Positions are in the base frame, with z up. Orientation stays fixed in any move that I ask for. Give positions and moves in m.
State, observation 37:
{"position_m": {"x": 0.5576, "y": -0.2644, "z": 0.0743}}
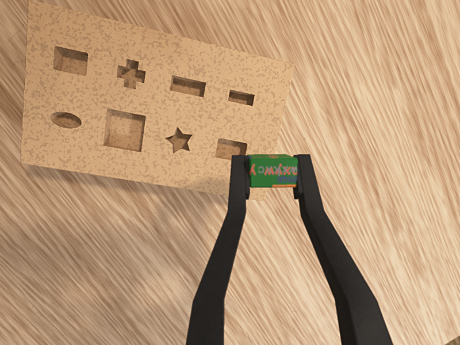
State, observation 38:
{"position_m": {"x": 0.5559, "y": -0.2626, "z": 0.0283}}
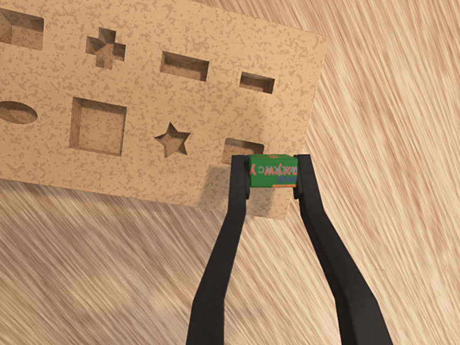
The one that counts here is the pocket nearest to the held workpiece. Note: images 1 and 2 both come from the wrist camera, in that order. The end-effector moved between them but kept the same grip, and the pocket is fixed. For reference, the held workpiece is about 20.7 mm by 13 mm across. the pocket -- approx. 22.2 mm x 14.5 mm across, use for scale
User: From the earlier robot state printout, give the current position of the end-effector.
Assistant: {"x": 0.5559, "y": -0.2626, "z": 0.0283}
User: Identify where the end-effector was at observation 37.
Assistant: {"x": 0.5576, "y": -0.2644, "z": 0.0743}
